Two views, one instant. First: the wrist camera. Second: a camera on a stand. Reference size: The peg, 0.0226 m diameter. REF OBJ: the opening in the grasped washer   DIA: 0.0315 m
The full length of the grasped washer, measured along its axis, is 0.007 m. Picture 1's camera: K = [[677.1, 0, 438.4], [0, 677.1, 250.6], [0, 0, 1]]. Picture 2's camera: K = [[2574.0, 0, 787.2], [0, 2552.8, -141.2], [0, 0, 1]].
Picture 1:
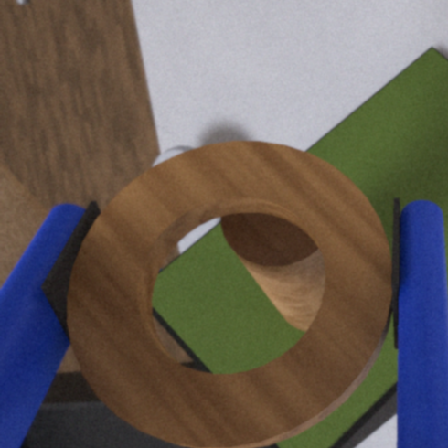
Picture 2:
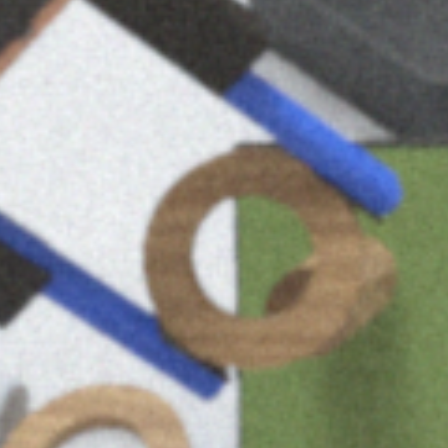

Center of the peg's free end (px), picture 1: x=278, y=212
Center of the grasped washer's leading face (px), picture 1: x=241, y=292
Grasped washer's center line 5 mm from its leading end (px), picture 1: x=234, y=284
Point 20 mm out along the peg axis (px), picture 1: x=254, y=166
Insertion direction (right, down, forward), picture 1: [-0.02, 0.34, 0.94]
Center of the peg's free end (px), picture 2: x=308, y=312
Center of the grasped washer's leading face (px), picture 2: x=257, y=255
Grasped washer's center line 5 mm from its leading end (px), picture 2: x=252, y=258
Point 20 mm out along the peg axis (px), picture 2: x=289, y=327
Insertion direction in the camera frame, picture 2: [0.05, 0.00, 1.00]
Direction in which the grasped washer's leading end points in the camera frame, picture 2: [0.04, -0.01, 1.00]
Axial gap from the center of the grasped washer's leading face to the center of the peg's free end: 7 mm
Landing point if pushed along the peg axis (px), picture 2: x=265, y=250
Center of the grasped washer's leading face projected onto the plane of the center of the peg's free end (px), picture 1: x=251, y=304
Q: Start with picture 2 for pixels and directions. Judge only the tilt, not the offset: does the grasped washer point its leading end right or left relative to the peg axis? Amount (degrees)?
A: Left, 1°
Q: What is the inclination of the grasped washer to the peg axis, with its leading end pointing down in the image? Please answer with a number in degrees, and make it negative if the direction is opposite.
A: 0
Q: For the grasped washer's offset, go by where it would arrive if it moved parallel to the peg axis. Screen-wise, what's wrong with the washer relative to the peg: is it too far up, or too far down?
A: It's too far up on the screen.
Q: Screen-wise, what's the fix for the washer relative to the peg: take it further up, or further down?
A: Take it further down on the screen.
